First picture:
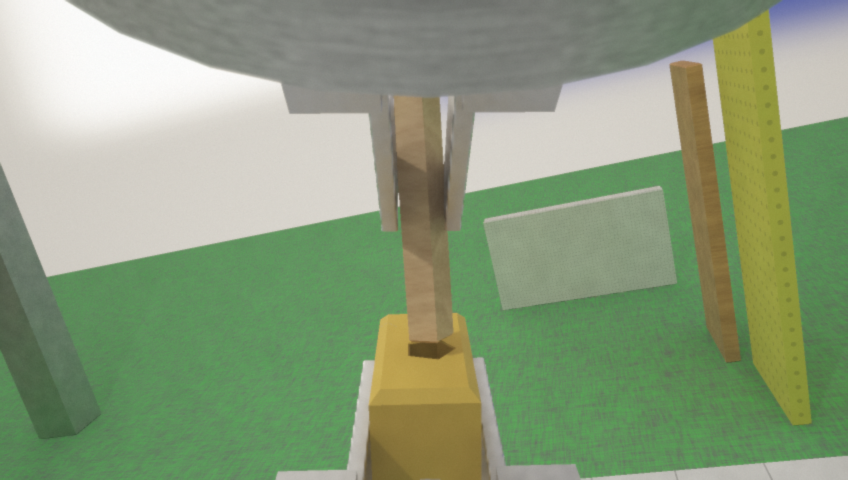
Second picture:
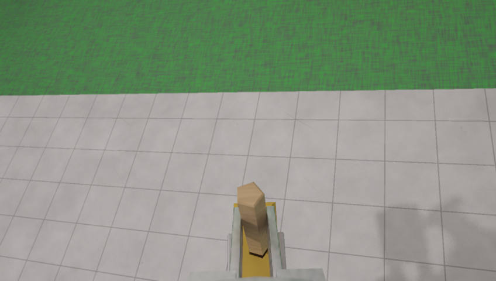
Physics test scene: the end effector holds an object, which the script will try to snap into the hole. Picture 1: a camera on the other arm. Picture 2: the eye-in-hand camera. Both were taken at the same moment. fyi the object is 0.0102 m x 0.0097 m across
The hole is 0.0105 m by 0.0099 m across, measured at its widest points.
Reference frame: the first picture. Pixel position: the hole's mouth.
(429, 348)
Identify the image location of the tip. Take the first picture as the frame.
(429, 336)
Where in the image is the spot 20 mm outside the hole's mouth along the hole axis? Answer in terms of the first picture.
(427, 261)
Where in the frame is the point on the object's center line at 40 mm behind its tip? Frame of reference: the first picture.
(417, 153)
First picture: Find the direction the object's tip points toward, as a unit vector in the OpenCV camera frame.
[0.07, 0.98, 0.18]
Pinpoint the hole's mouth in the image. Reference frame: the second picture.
(258, 246)
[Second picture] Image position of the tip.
(258, 245)
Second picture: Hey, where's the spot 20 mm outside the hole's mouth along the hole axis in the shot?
(257, 235)
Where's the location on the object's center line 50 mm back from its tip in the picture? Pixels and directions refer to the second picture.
(250, 199)
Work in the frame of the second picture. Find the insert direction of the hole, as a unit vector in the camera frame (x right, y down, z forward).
[0.05, 0.49, 0.87]
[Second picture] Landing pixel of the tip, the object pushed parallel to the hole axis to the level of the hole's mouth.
(258, 246)
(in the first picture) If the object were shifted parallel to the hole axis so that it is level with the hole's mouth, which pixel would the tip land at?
(429, 348)
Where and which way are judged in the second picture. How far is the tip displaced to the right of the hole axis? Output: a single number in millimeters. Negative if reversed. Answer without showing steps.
0
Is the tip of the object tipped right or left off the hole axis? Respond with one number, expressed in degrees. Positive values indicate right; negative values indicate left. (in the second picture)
2
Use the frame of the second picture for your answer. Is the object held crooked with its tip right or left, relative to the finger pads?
right
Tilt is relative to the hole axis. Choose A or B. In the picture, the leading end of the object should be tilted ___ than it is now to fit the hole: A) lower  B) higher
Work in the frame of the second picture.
B
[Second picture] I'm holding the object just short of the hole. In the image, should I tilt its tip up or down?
Up
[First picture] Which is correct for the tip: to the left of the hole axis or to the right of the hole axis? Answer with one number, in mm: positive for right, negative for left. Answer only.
0
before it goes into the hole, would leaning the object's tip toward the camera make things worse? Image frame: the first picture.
yes
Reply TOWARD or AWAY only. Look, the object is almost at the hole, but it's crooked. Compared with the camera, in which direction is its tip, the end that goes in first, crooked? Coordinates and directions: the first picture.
TOWARD
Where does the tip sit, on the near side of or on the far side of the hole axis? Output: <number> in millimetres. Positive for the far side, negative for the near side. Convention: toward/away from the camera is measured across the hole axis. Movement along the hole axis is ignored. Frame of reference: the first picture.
0
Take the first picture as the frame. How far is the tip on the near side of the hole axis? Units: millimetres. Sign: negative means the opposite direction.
0
